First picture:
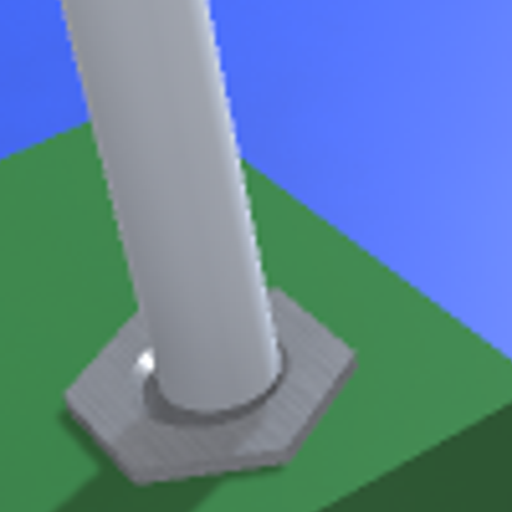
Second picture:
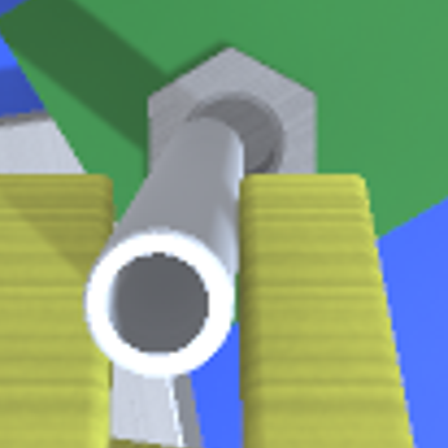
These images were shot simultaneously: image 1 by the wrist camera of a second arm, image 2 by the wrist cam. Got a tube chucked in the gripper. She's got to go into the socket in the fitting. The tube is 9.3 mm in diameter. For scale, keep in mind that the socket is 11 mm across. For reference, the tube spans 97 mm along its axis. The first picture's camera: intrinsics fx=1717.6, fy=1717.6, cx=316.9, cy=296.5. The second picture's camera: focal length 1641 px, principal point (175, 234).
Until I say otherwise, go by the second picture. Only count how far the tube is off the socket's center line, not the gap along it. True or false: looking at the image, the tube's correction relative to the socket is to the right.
True

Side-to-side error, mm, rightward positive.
-3 mm

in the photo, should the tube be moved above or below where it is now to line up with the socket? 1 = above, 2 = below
1

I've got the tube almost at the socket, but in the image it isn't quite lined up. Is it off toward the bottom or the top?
bottom
